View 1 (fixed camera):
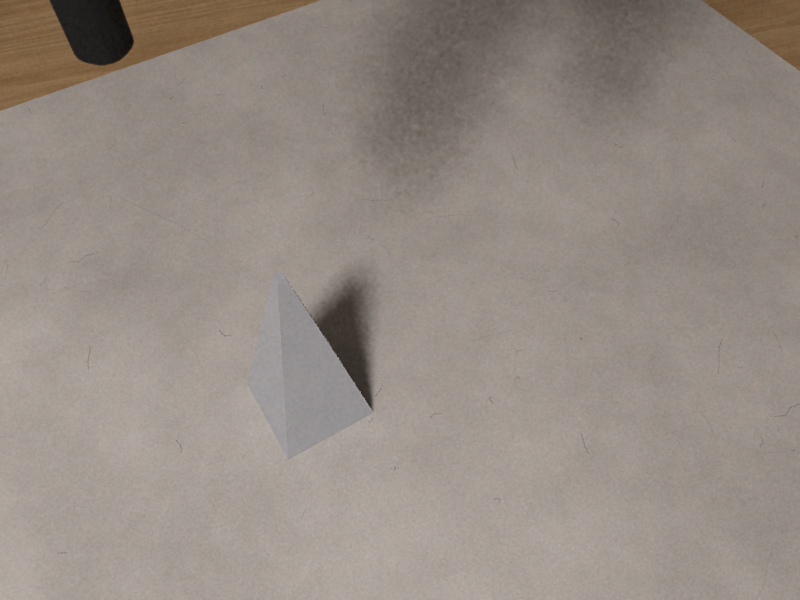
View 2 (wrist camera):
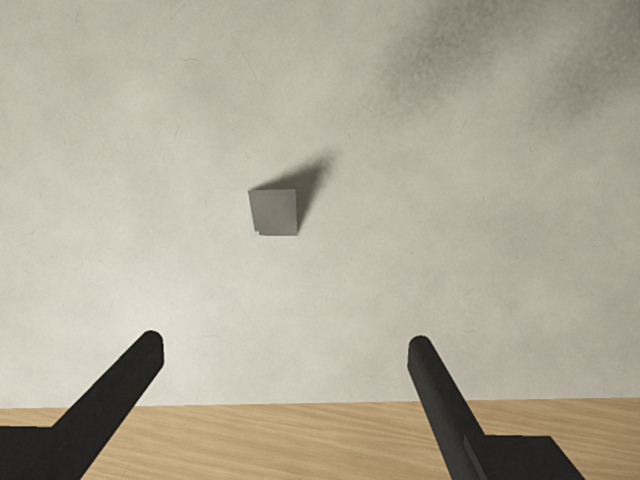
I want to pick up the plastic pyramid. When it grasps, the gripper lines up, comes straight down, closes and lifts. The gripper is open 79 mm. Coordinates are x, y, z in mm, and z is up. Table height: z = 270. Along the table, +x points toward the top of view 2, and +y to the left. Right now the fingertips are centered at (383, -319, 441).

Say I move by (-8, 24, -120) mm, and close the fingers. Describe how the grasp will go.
The fingers miss it, and close on air.

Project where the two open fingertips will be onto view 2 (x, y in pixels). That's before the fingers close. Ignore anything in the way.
(197, 272) and (328, 275)

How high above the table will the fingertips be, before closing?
50 mm
